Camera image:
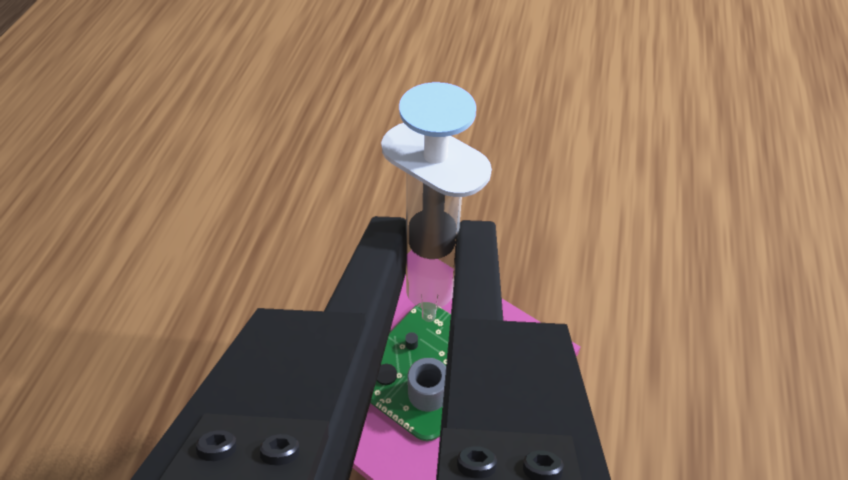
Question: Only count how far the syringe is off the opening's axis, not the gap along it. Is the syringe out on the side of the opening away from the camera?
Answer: Yes
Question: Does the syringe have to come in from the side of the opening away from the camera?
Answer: Yes
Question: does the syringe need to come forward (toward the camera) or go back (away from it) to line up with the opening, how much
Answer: forward, 11 mm
